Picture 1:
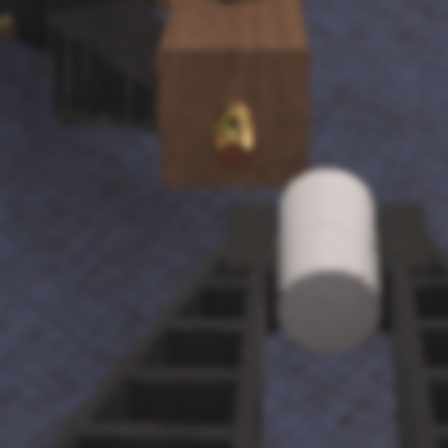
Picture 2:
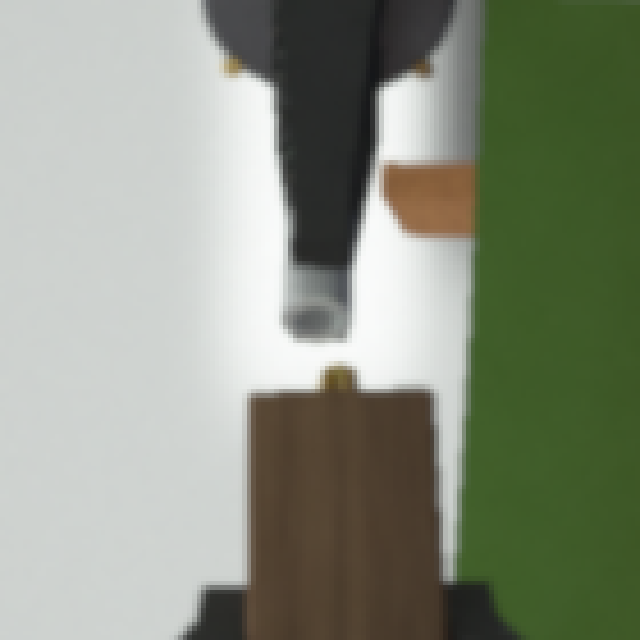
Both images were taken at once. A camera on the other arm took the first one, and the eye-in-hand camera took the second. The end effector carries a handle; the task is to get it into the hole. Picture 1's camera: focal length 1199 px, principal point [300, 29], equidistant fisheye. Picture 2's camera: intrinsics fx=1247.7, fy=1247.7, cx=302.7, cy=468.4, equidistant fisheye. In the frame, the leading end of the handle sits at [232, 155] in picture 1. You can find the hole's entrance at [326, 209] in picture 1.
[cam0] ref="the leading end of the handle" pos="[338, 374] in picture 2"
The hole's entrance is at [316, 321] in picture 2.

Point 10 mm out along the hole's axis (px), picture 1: [325, 173]
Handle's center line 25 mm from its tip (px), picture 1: [235, 91]
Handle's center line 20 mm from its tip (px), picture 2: [342, 487]
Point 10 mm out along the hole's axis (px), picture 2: [315, 369]
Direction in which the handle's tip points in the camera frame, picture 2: [-0.01, -0.80, 0.60]
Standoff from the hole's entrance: 22.5 mm
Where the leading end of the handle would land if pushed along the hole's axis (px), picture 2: [340, 262]
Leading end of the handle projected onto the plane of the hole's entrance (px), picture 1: [223, 232]
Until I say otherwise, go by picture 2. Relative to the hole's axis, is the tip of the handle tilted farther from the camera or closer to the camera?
Farther
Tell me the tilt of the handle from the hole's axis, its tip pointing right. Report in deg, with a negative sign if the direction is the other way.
-2
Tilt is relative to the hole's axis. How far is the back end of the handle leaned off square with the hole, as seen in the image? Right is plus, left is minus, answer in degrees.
2°
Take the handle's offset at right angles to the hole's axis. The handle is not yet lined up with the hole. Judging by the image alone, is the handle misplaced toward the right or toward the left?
Toward the right
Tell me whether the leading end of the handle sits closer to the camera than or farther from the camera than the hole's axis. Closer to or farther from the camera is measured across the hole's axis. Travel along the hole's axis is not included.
Closer
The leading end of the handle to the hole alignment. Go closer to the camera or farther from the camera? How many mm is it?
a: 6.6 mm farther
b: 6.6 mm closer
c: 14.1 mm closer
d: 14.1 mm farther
d
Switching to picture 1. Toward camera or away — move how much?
4.5 mm toward the camera.
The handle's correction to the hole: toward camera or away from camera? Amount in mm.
Toward camera, 4.5 mm.
